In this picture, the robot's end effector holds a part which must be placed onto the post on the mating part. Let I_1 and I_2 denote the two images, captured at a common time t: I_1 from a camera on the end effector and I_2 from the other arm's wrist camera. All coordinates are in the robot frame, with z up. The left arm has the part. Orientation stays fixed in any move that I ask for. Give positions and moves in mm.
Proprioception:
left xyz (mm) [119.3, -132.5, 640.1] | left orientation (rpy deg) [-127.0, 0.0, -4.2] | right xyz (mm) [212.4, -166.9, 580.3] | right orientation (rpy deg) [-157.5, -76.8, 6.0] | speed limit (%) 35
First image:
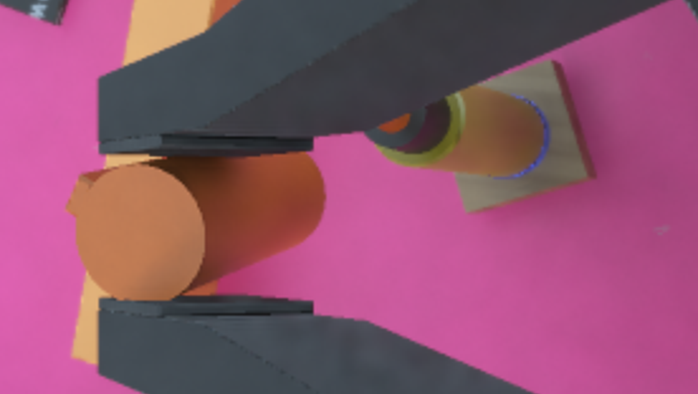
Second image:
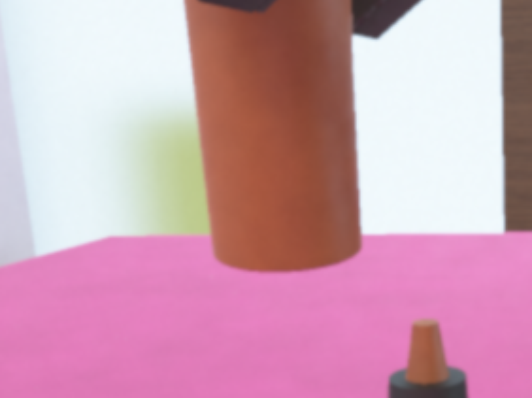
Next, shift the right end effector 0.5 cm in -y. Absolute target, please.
[212.4, -171.9, 580.3]
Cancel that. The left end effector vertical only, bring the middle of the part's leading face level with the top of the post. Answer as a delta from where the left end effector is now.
[0.0, 0.0, -11.5]
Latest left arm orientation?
[-127.0, 0.0, -4.2]
